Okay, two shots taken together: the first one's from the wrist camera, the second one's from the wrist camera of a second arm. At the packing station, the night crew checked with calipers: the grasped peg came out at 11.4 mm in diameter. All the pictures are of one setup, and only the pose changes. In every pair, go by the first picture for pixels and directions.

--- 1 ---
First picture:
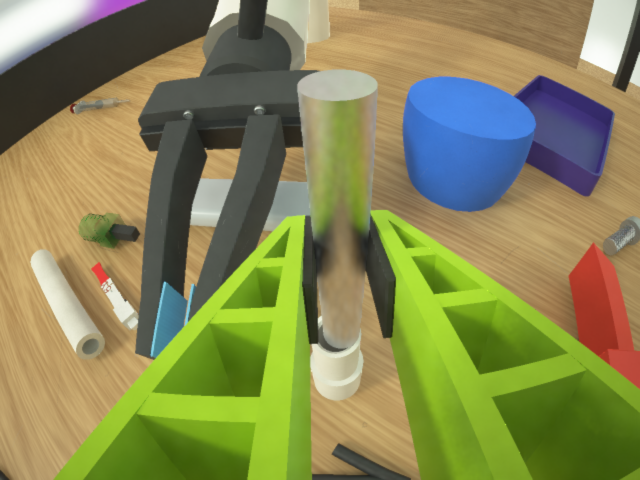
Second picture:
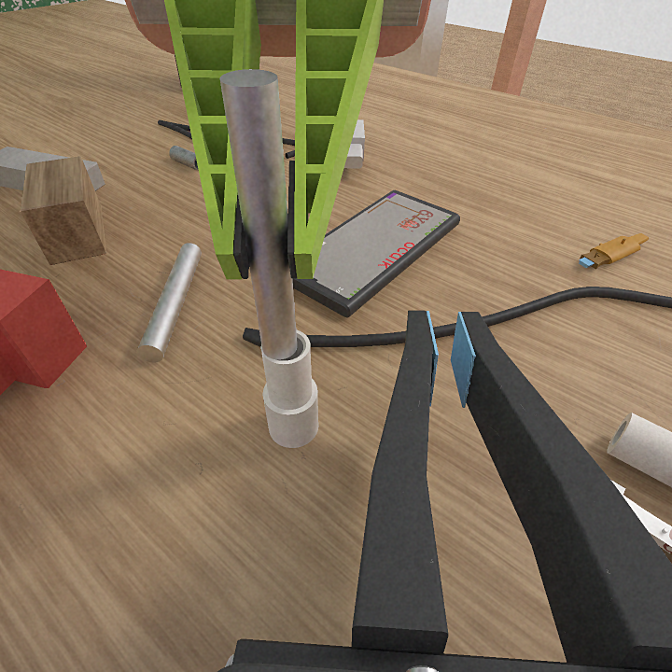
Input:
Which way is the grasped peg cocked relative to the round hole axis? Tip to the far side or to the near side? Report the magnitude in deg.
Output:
0°
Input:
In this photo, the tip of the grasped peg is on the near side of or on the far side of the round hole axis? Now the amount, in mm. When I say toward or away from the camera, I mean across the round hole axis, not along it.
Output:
0.6 mm to the far side
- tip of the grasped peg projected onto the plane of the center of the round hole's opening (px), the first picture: [341, 332]
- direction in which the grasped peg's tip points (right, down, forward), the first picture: [0.05, 0.65, 0.76]
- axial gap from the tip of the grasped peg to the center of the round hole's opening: 0.1 mm

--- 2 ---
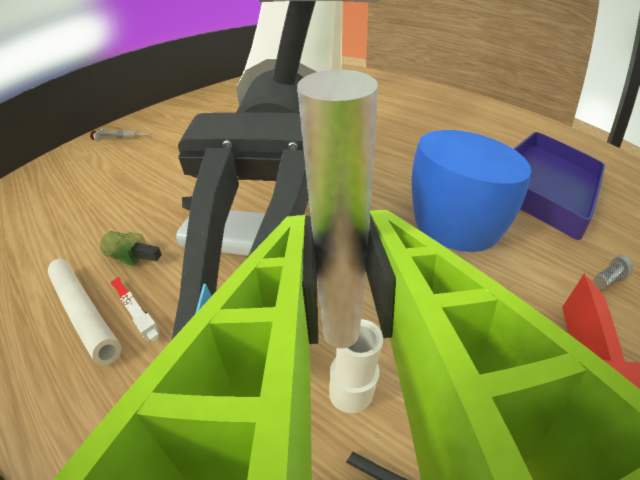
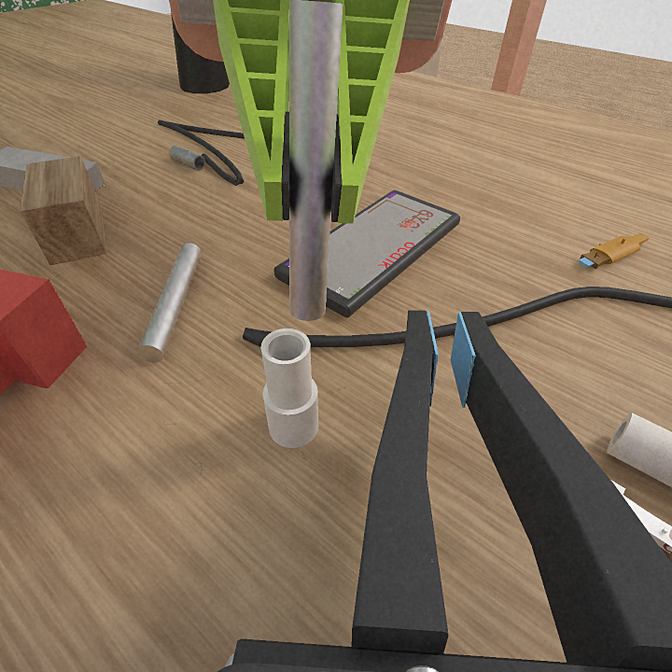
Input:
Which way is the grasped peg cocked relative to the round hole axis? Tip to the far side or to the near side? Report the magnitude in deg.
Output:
10° to the far side
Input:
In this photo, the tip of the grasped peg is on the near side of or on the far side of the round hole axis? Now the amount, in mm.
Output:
6.0 mm to the near side
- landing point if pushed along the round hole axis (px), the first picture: [340, 349]
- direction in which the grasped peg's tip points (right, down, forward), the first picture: [0.05, 0.65, 0.76]
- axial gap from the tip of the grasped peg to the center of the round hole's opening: 10.8 mm

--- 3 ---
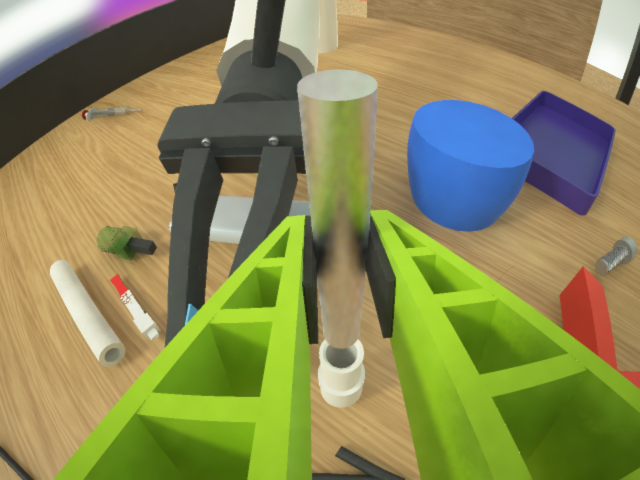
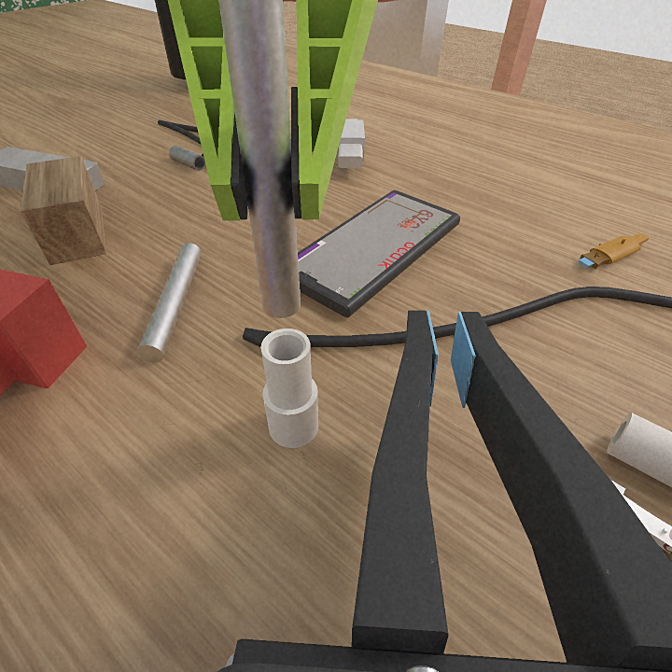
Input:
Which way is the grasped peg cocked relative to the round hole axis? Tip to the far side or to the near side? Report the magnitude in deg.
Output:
0°
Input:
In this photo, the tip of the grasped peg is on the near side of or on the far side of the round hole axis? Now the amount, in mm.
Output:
0.0 mm
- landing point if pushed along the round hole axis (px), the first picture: [341, 352]
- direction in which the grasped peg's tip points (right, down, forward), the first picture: [0.05, 0.65, 0.76]
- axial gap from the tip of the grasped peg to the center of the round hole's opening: 17.7 mm

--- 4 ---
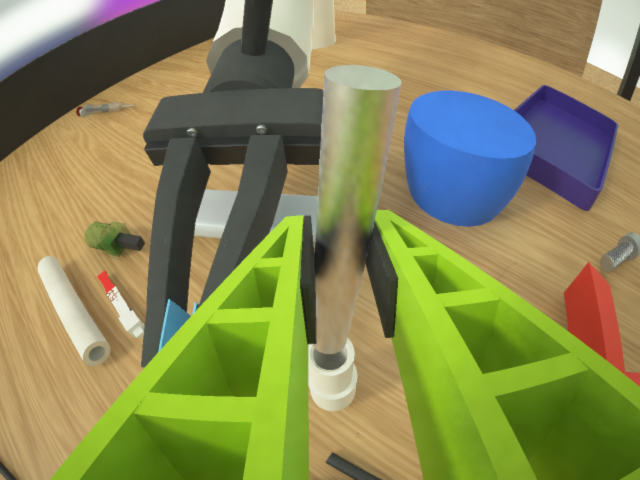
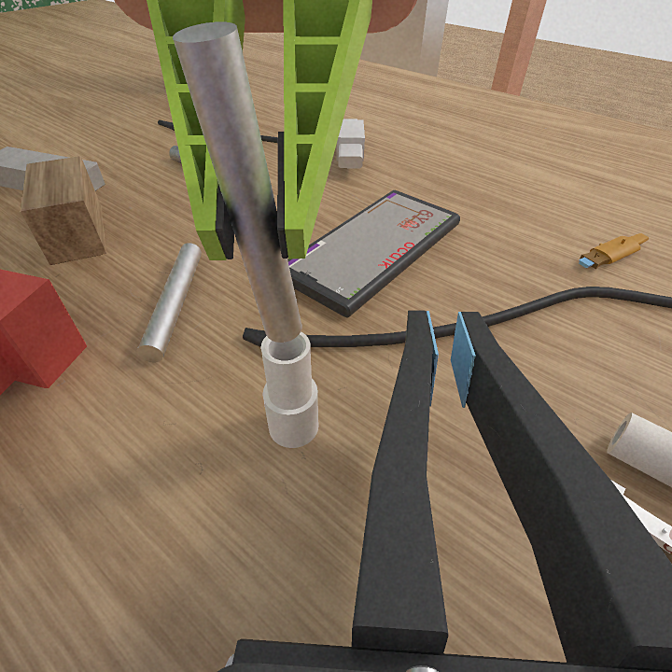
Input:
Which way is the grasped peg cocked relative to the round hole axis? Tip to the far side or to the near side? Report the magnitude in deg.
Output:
3° to the near side
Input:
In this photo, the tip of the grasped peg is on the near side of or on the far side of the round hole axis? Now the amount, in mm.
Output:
1.5 mm to the far side
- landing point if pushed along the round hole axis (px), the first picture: [329, 348]
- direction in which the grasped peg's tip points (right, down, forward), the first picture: [-0.05, 0.69, 0.72]
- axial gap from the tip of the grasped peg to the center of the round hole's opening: 9.3 mm
